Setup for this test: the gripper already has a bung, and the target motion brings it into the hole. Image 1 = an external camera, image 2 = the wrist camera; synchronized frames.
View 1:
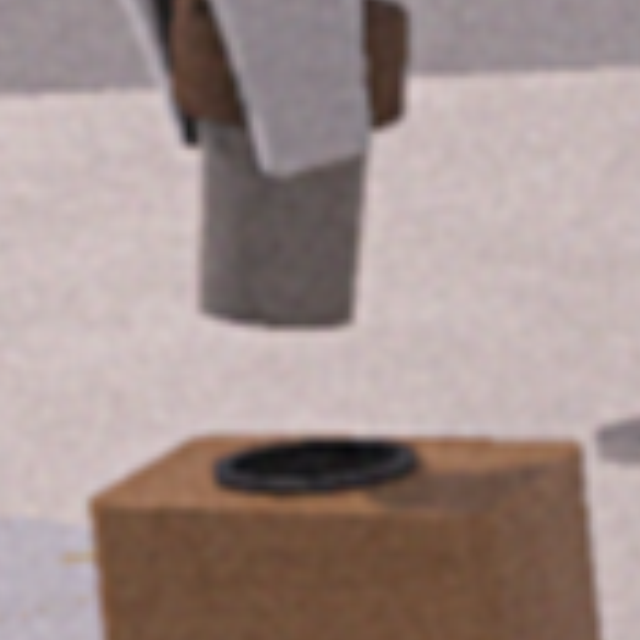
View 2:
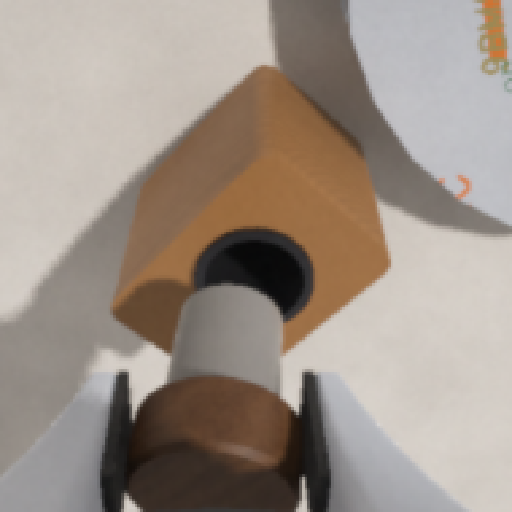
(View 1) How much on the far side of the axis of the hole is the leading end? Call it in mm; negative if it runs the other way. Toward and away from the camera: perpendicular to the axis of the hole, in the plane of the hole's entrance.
-5
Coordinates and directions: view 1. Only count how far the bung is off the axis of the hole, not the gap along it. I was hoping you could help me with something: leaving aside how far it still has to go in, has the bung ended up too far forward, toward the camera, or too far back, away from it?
forward
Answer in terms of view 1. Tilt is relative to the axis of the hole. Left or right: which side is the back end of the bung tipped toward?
Right
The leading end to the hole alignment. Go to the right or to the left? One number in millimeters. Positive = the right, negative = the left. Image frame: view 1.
3
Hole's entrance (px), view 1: (313, 459)
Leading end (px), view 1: (275, 314)
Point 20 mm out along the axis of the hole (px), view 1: (295, 283)
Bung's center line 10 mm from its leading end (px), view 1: (280, 225)
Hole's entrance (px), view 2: (254, 282)
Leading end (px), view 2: (231, 322)
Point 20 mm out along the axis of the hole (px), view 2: (253, 348)
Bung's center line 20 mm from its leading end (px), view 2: (220, 414)
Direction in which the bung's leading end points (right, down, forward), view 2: [0.09, -0.80, 0.59]
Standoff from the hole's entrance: 18 mm
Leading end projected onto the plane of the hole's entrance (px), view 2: (233, 265)
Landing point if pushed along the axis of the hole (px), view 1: (292, 471)
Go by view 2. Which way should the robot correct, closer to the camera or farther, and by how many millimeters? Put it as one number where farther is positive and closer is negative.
+4 mm
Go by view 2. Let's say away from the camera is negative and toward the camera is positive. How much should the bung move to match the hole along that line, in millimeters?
-4 mm
